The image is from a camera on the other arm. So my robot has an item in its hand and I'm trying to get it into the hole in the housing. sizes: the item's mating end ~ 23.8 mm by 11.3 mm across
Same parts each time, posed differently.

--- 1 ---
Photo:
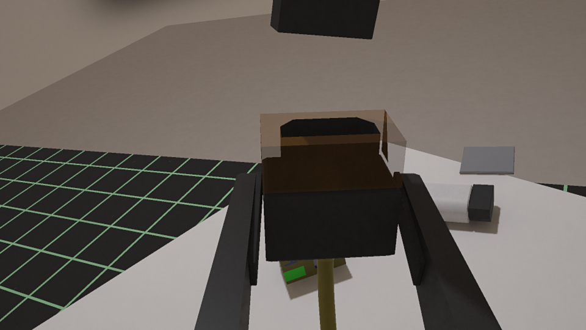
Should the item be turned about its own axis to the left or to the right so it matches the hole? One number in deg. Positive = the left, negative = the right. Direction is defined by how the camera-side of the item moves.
+13

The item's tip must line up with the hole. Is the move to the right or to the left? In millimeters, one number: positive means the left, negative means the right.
-3
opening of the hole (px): [328, 126]
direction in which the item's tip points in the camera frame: [-0.13, 0.89, 0.43]
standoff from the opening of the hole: 22 mm

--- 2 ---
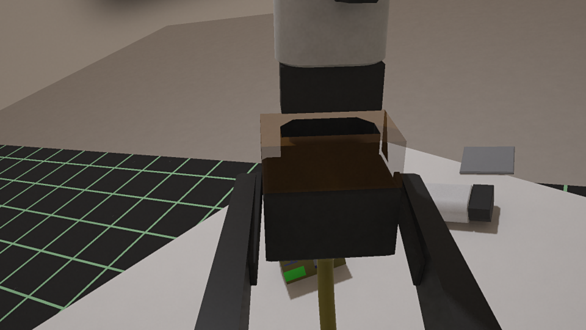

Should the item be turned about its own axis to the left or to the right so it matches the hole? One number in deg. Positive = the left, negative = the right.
0

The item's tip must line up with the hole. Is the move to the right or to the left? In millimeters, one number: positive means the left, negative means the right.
0
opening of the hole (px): [328, 126]
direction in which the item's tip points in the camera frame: [0.01, 0.89, 0.45]
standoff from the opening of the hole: 6 mm

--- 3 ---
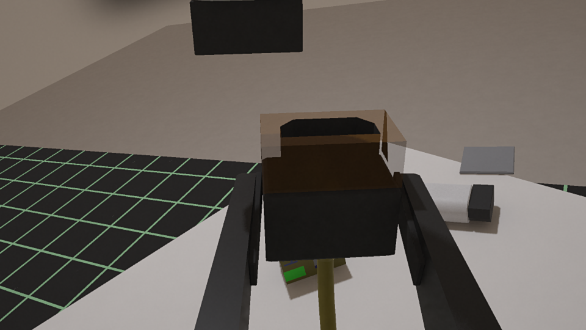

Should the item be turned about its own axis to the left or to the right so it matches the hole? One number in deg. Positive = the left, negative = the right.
+1

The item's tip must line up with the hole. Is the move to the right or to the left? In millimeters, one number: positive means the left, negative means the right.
-19
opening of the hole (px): [328, 126]
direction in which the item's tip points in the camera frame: [0.02, 0.91, 0.41]
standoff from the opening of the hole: 20 mm

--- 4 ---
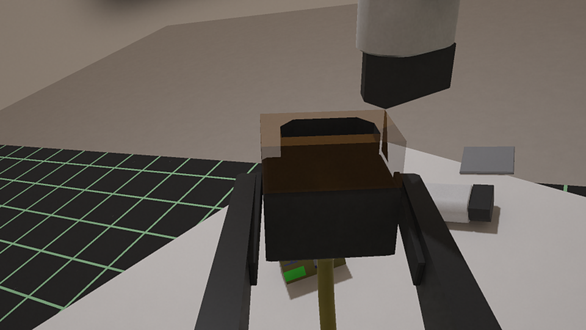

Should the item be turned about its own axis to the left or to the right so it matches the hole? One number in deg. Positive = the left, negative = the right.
+35

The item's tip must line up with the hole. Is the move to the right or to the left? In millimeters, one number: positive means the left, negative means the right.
+17
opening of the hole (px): [328, 126]
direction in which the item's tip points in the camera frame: [0.01, 0.89, 0.45]
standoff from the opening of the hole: 8 mm

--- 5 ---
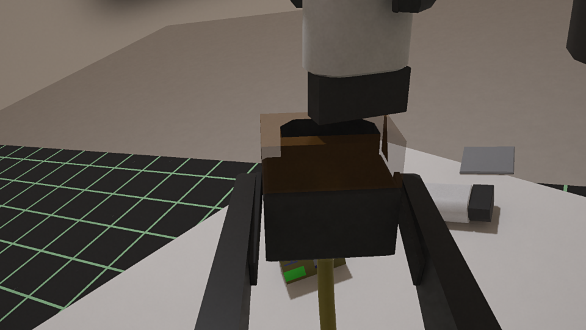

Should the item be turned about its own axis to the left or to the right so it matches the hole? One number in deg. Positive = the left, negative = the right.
+17

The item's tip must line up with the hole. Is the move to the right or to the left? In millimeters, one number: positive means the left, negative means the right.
+6
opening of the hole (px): [328, 126]
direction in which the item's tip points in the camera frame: [0.01, 0.89, 0.45]
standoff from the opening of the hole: 3 mm

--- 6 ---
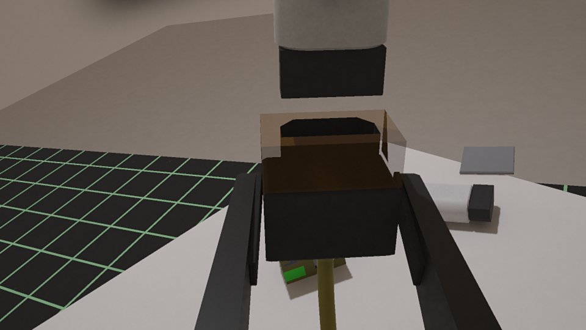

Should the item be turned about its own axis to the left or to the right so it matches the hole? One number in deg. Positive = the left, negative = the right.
0

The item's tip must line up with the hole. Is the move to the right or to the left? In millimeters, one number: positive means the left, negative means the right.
0
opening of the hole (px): [328, 126]
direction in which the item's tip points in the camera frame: [0.01, 0.89, 0.45]
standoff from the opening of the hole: 10 mm
